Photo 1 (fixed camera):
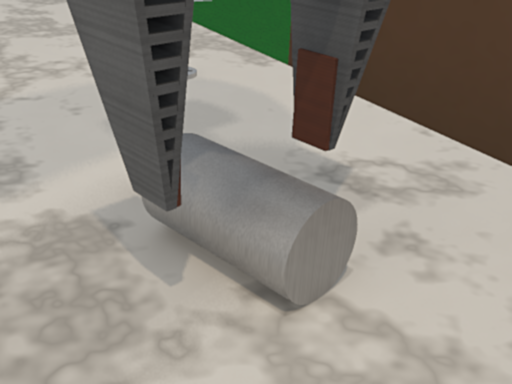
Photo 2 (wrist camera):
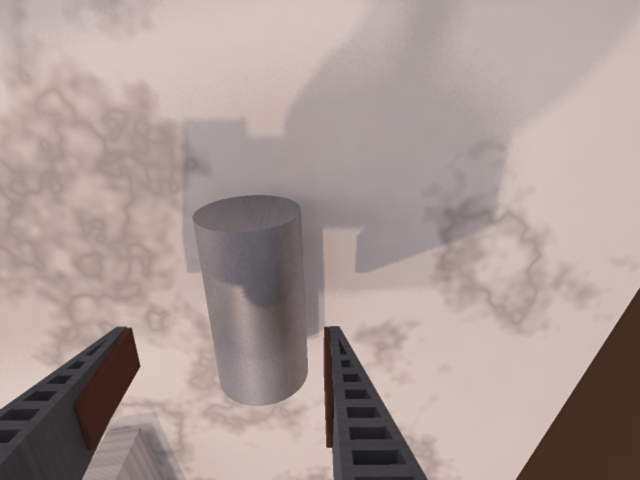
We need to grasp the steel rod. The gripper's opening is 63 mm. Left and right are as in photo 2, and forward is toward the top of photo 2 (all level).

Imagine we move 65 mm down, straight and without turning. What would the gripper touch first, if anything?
The table
